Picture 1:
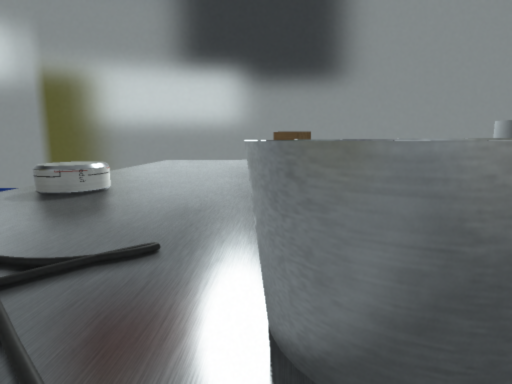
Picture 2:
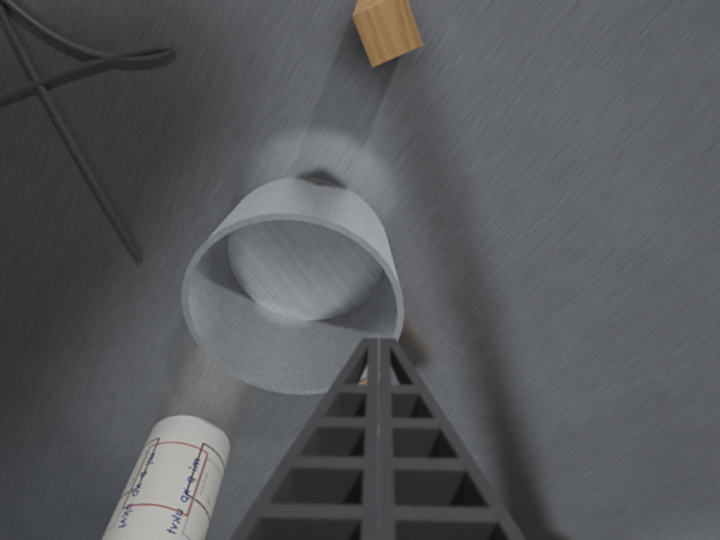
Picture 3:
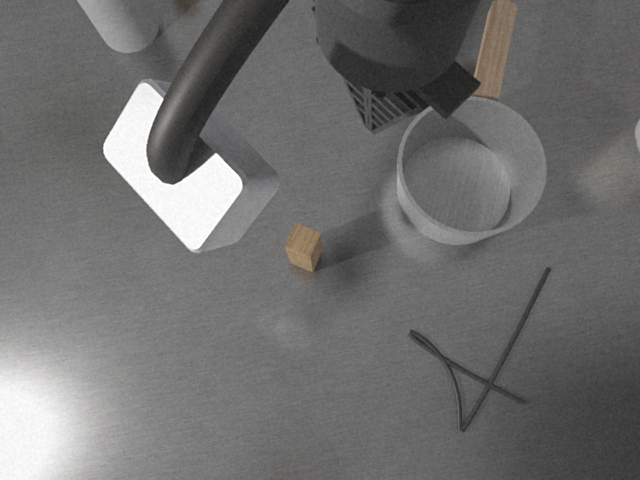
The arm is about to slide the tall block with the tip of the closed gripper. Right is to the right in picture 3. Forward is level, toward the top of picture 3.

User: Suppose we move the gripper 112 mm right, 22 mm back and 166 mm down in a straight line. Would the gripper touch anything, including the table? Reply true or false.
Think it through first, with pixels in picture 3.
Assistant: Path of the gripper's tip: (371, 127) to (488, 231)
Height above the table: 188 mm to 22 mm
After 178 mm, a finger hits the pan at (492, 229).
Answer: true
